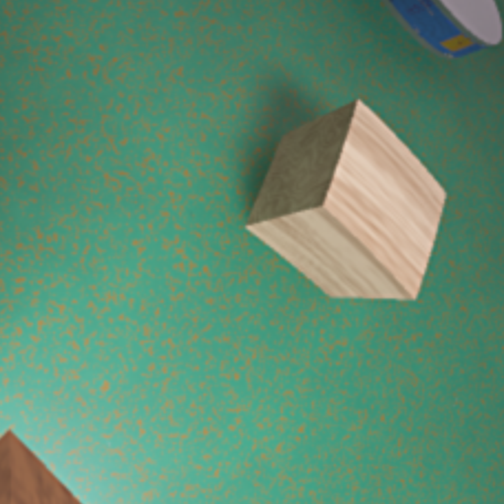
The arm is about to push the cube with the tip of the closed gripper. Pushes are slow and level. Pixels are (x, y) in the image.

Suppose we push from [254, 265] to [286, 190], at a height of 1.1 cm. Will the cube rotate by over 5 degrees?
Yes.
